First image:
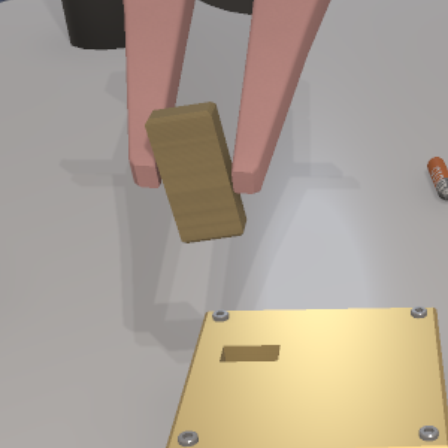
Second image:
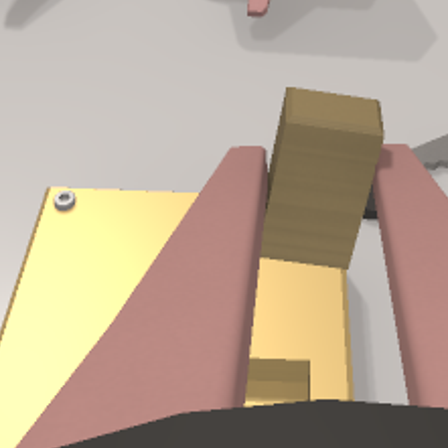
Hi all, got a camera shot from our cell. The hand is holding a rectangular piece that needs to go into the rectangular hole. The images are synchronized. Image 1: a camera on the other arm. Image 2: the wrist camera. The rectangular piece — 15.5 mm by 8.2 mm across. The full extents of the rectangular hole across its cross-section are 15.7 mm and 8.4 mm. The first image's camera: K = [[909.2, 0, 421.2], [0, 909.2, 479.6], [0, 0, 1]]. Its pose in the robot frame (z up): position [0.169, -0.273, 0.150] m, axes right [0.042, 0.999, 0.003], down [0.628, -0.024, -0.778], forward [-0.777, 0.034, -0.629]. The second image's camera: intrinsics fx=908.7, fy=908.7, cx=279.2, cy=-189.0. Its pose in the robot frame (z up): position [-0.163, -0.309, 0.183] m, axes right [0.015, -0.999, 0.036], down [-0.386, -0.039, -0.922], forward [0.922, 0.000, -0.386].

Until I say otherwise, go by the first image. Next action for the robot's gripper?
Tilt the rectangular piece's top 8° right, pivoting on its bottom. Shift the rectangular piece 4.5 mm right and 1.4 mm to the near side. Then push it straight in.
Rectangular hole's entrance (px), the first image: (250, 353)
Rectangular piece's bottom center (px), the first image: (215, 234)
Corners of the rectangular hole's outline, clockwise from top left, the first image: (223, 346), (280, 344), (278, 360), (219, 362)
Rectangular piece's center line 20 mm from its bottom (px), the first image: (192, 154)
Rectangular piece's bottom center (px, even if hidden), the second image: (301, 247)
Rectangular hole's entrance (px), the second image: (267, 379)
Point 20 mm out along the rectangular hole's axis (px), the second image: (271, 303)
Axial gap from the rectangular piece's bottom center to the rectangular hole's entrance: 34.3 mm
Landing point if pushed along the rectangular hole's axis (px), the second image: (293, 383)
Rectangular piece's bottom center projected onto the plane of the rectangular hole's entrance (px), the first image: (233, 352)
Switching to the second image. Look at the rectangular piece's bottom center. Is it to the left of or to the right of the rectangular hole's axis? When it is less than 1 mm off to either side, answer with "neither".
Right
